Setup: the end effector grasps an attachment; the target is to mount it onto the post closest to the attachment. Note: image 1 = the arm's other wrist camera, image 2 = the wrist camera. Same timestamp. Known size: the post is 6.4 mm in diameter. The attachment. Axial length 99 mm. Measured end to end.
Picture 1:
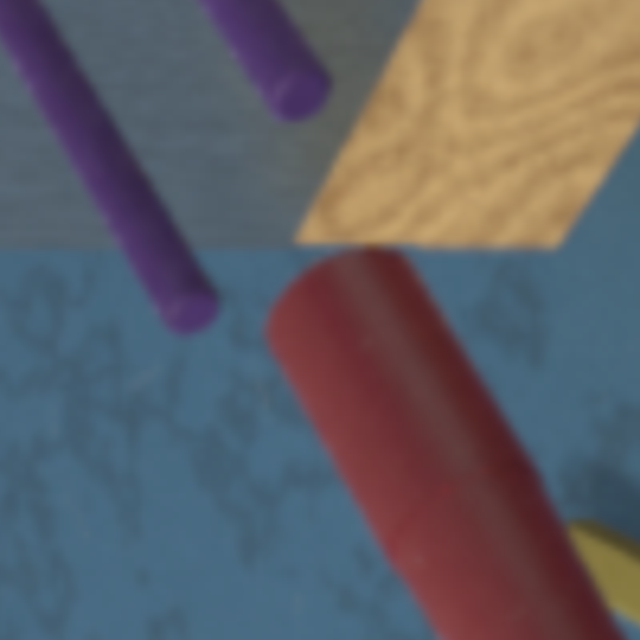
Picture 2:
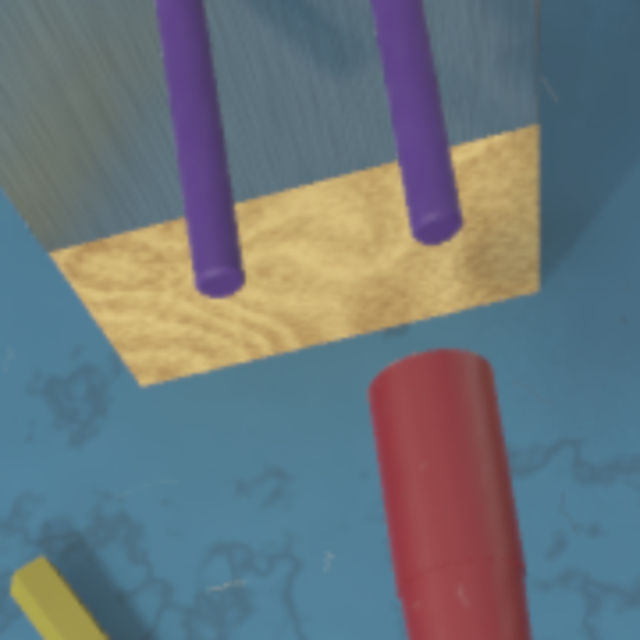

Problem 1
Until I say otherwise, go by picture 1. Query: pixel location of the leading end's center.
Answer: (340, 303)
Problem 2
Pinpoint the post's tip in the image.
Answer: (304, 98)
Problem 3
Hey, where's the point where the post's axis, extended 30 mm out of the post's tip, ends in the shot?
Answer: (463, 337)
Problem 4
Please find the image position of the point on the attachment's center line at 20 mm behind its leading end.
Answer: (444, 482)
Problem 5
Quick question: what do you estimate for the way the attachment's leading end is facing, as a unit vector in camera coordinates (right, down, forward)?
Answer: [-0.44, -0.81, 0.39]
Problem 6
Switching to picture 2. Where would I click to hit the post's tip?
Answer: (438, 232)
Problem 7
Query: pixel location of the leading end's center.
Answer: (429, 382)
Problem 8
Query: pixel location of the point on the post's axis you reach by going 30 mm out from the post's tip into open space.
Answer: (479, 464)
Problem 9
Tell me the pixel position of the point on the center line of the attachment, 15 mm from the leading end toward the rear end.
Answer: (449, 505)
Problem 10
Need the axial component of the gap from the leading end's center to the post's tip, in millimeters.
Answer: 22
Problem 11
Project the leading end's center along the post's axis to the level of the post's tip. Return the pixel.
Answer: (399, 208)
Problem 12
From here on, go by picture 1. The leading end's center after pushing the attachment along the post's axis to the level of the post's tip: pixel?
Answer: (230, 130)
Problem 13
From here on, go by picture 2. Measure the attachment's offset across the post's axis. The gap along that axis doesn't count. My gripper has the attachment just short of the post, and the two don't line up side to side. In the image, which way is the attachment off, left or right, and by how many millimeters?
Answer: Left, 4 mm
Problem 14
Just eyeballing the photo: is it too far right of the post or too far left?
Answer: It's too far left.
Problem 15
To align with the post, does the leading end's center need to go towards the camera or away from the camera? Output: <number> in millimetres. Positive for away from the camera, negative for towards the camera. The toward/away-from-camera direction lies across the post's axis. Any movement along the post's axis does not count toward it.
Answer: 6
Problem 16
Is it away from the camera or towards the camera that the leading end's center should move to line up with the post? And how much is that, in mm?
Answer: 6 mm away
